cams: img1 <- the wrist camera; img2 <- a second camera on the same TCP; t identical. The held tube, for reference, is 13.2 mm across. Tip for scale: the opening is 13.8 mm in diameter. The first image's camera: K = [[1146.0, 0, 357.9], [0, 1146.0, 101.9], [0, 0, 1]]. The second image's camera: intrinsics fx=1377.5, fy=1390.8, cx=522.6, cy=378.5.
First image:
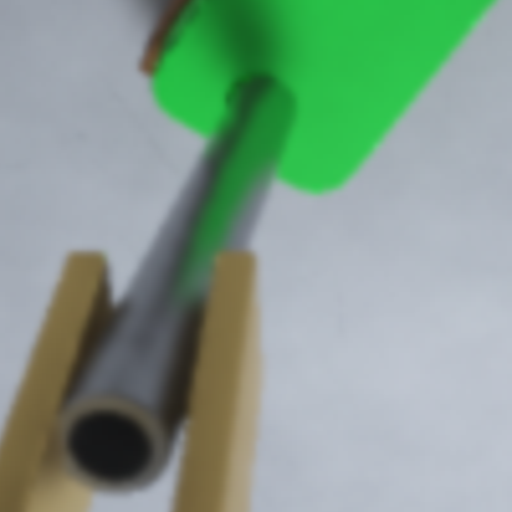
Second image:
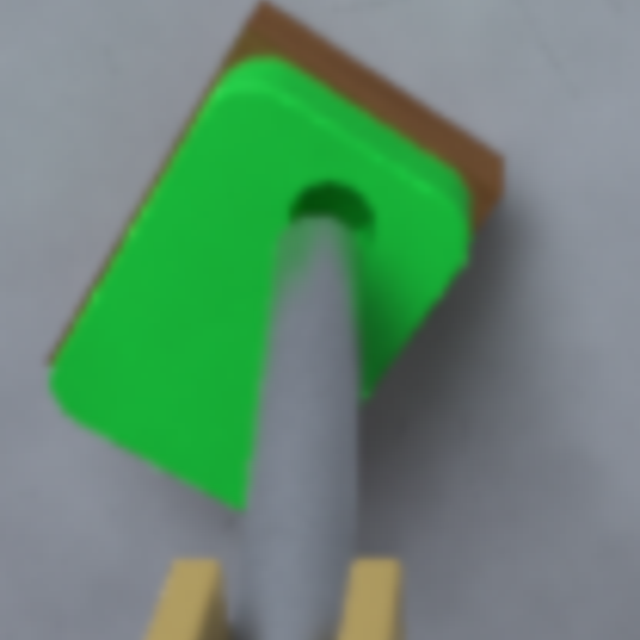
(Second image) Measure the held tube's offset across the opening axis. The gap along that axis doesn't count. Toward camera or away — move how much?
2.8 mm toward the camera.
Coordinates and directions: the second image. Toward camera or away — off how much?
2.8 mm away from the camera.
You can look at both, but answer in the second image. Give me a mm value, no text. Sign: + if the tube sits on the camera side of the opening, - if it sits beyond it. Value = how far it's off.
-2.8
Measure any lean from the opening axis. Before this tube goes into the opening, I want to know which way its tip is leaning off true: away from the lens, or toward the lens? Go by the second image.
Toward the lens
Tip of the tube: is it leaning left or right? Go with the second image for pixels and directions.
Left.
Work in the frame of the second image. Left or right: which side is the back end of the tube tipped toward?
Right
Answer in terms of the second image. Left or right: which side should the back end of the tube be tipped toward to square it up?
Left
